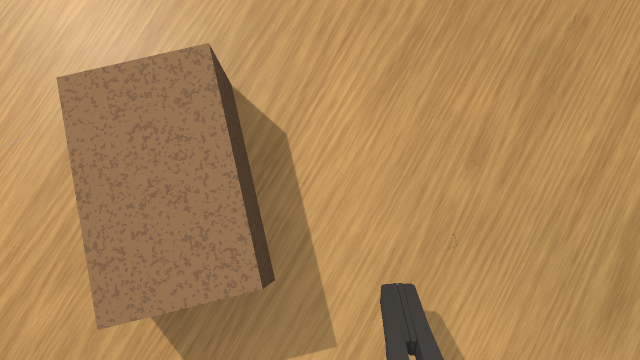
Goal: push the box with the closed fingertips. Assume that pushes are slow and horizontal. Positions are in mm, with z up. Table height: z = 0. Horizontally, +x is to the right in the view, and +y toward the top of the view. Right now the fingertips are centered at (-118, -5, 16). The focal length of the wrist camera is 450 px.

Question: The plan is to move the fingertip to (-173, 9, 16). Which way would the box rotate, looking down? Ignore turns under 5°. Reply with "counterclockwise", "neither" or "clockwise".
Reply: clockwise

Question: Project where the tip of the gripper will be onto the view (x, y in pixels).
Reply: (227, 244)

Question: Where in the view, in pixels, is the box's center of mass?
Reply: (175, 187)

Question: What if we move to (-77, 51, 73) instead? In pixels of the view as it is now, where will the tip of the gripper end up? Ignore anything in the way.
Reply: (622, 46)

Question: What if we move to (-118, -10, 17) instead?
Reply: (397, 303)

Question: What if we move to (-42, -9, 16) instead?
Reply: (630, 301)

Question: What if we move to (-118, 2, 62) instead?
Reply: (430, 277)
